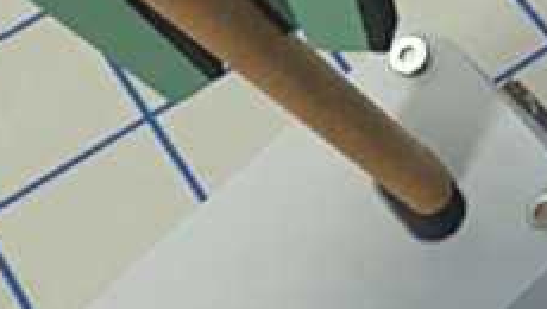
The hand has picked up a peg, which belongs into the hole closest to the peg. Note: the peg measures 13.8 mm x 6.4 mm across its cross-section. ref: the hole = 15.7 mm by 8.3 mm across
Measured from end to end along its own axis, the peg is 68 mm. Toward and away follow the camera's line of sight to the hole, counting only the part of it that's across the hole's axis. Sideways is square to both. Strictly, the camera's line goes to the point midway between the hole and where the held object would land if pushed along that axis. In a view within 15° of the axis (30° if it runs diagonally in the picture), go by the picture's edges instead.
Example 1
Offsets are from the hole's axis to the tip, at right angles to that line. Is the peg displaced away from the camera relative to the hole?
Yes

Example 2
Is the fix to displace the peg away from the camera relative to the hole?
No

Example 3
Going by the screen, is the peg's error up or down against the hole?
The error is up on the screen.

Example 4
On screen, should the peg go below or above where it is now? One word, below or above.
below

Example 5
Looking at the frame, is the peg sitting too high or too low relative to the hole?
Too high

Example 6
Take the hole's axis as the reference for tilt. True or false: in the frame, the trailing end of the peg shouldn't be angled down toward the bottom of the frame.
False

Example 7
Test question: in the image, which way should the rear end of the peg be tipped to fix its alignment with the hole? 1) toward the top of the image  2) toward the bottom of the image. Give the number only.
2

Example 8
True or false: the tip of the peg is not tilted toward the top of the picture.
True
